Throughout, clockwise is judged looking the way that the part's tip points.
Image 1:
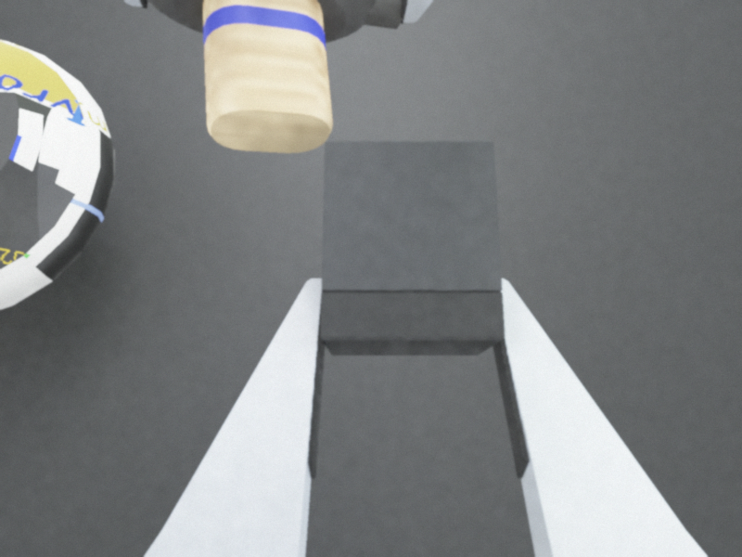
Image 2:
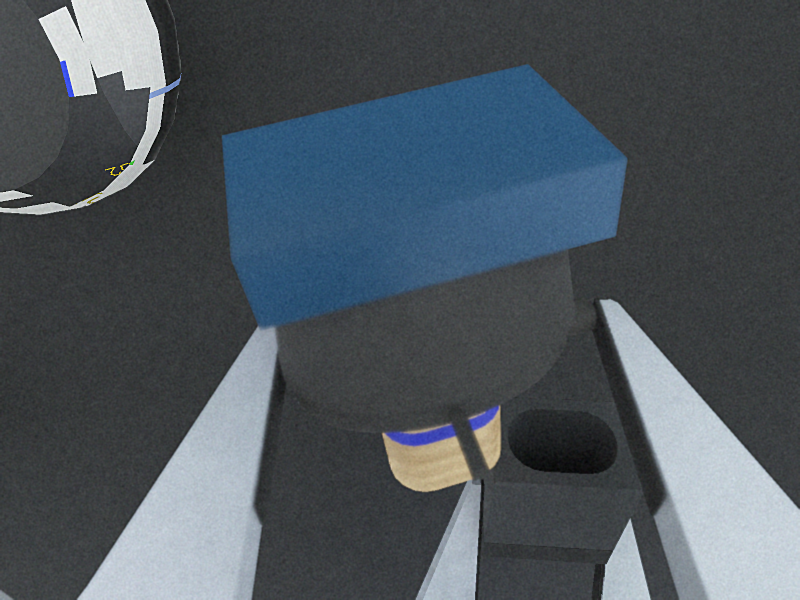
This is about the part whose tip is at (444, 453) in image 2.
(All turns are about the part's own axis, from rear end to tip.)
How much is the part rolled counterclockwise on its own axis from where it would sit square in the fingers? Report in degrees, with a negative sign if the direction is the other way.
13
